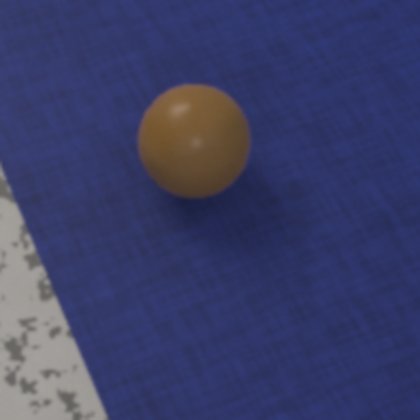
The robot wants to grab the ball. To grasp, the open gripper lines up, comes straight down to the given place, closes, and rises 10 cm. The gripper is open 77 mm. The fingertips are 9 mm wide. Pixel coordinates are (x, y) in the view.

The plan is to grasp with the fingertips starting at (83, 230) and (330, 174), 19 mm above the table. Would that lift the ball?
No.
